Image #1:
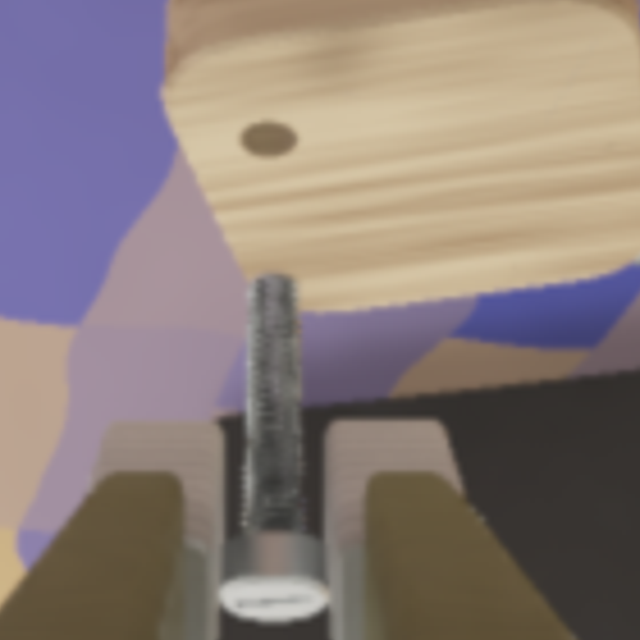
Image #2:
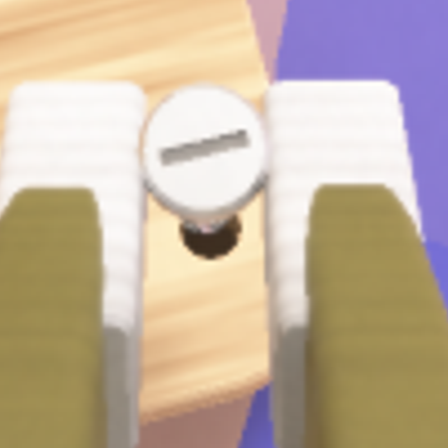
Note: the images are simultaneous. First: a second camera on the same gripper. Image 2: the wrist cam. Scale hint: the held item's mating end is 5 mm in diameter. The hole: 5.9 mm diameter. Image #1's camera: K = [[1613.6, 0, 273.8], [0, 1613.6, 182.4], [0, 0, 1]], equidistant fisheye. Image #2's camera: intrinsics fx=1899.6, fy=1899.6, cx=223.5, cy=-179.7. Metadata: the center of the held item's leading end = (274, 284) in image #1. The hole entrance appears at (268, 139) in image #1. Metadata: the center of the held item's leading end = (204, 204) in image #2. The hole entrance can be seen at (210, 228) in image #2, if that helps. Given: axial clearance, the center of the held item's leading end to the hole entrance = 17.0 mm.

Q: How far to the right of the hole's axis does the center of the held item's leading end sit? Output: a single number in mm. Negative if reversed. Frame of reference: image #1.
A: 0.6
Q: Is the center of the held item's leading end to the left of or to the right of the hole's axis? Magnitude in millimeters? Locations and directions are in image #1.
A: right, 0.6 mm
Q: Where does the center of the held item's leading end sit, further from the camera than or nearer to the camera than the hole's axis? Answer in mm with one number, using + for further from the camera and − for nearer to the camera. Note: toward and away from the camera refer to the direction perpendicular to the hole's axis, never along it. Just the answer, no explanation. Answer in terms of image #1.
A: 0.0
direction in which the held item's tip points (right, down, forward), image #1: [0.00, -0.81, 0.59]
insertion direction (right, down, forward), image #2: [-0.01, 0.32, 0.95]
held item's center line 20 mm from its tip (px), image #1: (274, 479)
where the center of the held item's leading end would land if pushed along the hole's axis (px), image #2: (204, 227)
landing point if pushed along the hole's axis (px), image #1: (274, 140)
